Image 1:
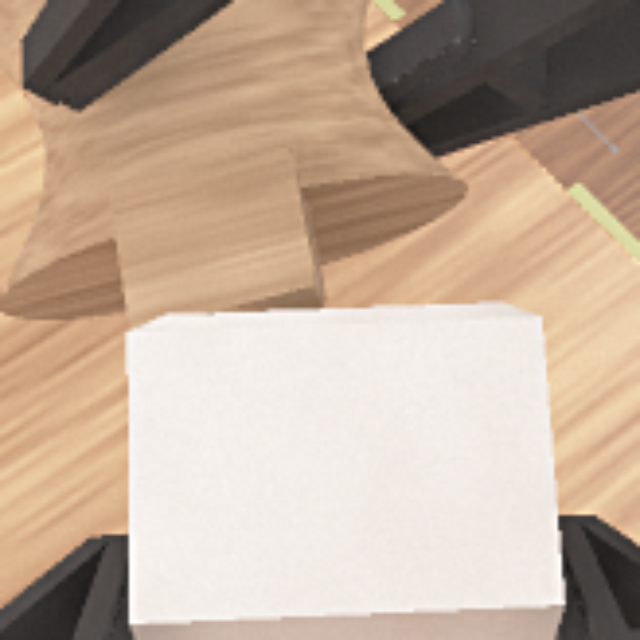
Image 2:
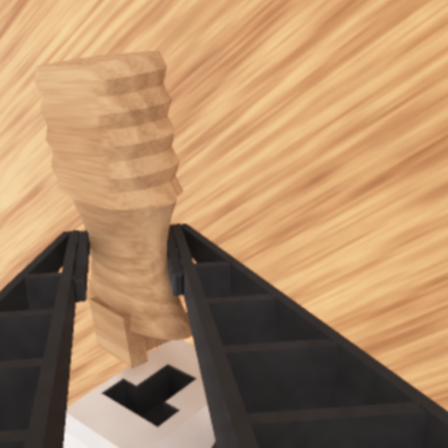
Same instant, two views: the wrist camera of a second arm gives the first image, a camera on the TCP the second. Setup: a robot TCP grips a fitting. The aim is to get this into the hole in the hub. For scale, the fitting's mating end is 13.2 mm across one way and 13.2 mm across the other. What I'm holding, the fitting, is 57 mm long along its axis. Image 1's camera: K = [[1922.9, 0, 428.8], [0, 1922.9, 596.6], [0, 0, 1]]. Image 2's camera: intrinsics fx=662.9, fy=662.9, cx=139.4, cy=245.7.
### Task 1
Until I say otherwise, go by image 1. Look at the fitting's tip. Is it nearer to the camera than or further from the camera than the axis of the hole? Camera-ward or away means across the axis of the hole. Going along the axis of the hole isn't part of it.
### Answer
Further
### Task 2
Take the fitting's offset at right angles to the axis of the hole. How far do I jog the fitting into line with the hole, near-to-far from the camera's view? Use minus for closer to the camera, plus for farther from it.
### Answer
-2.7 mm
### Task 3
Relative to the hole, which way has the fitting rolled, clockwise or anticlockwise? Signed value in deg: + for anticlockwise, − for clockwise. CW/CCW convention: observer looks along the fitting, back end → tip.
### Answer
-11
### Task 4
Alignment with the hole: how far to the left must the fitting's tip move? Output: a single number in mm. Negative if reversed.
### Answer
-5.7
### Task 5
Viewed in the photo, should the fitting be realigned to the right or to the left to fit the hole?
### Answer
Right
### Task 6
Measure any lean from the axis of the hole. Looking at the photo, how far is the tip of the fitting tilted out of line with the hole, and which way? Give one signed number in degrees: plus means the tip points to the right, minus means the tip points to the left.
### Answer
8°
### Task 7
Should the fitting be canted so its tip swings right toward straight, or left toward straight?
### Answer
Left
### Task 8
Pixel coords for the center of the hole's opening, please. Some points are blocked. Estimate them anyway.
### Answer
(332, 414)
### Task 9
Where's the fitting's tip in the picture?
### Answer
(247, 347)
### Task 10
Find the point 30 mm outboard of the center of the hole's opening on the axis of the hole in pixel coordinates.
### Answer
(317, 38)
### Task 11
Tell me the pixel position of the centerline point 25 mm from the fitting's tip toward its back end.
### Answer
(195, 53)
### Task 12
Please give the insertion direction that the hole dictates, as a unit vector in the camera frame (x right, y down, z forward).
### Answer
[0.05, 0.95, -0.31]
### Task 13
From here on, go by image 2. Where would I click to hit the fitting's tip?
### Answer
(141, 346)
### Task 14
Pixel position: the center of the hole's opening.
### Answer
(156, 389)
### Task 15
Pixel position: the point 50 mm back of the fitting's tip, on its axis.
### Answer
(100, 97)
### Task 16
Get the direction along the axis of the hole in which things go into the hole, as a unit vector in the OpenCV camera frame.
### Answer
[0.08, 0.90, 0.43]
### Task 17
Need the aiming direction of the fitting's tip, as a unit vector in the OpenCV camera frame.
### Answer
[0.15, 0.94, 0.32]
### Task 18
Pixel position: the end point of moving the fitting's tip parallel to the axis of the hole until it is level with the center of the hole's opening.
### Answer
(144, 372)
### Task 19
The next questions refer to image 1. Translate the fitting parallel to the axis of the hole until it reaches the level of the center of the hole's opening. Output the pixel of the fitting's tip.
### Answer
(250, 432)
